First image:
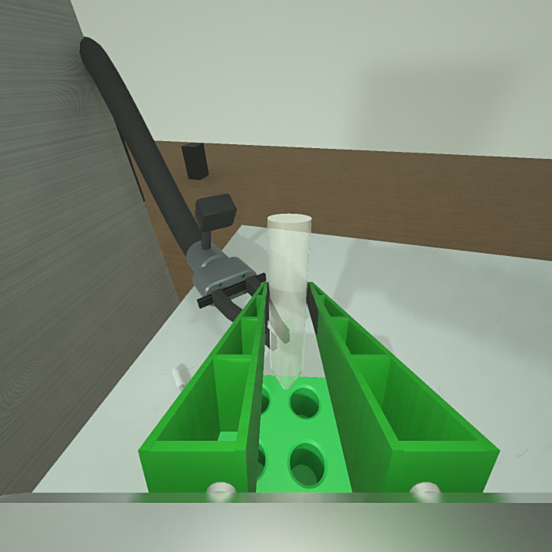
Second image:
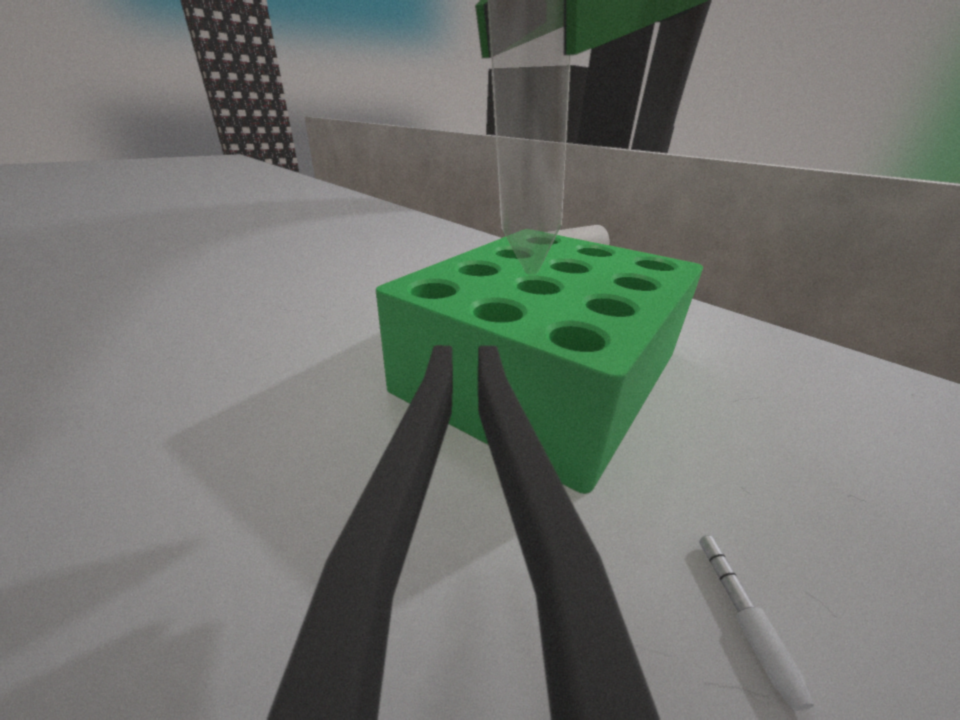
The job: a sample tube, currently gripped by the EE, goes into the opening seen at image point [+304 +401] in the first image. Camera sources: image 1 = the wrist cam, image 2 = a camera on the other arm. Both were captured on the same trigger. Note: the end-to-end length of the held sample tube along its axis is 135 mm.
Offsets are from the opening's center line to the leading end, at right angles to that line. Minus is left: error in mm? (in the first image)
-16 mm
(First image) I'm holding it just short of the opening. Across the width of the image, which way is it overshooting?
To the left.
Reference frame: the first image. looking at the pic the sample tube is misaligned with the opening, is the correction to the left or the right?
to the right
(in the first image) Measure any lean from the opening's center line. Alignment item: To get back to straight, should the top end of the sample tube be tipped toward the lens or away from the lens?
The top end should be tipped 14° toward the lens.
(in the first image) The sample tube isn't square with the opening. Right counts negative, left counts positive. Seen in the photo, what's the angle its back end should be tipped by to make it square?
-2°
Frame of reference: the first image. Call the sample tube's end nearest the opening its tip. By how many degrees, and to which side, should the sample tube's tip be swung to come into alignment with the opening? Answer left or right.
2 degrees, left
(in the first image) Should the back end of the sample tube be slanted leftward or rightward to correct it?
It should be slanted rightward.
